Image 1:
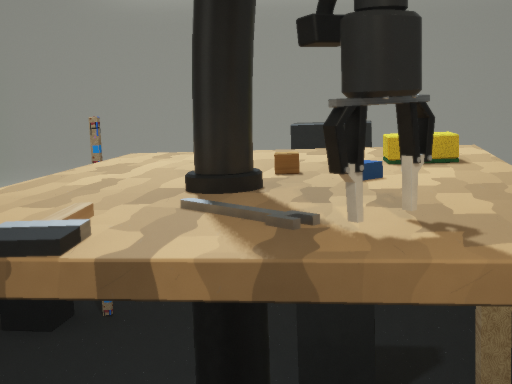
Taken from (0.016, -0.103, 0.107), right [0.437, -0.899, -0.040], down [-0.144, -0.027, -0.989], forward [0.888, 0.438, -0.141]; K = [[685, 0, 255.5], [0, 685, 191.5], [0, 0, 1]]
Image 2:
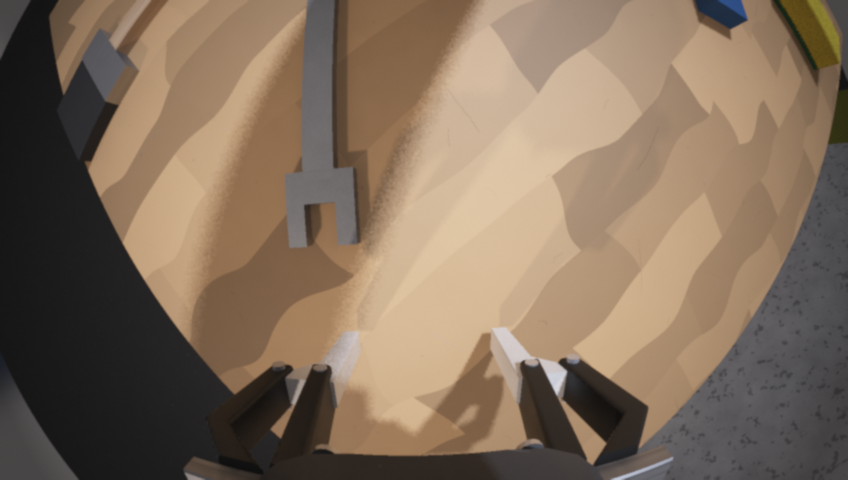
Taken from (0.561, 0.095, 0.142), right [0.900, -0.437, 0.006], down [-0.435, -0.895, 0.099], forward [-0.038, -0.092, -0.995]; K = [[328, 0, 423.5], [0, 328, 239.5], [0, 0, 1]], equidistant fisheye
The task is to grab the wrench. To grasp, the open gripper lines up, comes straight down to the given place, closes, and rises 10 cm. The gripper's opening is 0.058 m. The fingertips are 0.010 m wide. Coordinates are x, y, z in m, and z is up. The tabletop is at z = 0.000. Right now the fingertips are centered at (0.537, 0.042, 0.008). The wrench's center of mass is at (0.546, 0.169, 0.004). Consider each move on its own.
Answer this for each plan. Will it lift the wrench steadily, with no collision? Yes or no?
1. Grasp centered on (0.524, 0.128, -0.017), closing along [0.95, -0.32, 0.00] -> No
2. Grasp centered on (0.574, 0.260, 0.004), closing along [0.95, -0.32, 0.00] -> No
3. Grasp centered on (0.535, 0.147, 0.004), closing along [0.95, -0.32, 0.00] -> Yes
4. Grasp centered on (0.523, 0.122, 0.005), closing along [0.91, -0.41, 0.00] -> Yes
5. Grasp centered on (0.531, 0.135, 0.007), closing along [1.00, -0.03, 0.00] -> No
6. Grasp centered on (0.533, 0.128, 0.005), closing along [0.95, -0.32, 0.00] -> Yes
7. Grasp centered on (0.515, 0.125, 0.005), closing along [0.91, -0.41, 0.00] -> Yes
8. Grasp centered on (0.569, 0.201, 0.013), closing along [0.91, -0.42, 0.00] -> No
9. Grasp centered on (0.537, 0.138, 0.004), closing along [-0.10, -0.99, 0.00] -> No
